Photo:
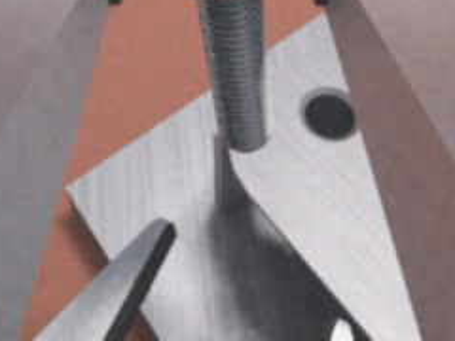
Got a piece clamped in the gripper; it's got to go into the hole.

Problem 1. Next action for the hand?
Tilt the piece's back end 5 degrees right, pivoting on its tip. Move the piece 15.9 mm right and 20.4 mm away from the camera. Then push it straight in.
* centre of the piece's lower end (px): [245, 129]
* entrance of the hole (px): [330, 113]
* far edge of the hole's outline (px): [331, 91]
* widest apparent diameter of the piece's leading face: 54 px
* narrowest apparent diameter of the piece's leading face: 48 px
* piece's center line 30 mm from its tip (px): [232, 18]
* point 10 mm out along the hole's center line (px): [335, 85]
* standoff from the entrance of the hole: 20.8 mm
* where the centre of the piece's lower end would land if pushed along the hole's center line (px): [242, 188]
